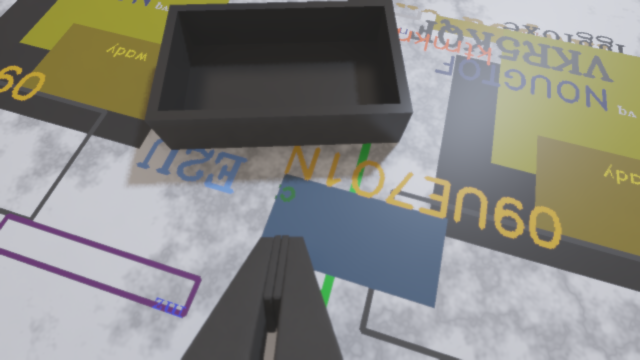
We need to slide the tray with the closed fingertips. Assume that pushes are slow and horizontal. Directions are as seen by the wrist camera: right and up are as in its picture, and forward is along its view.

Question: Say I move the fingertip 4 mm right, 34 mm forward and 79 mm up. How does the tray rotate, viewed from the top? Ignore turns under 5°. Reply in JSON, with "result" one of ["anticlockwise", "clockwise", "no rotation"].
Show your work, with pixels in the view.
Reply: The push goes from (283, 251) to (302, 52).
In the view, it goes mostly up.
The center of mass is at (284, 78). Projected to the push's height, it's at (283, 70).
The push's line passes right of the center of mass.
Pushing up, right of the center of mass, turns it counterclockwise.
Answer: {"result": "anticlockwise"}
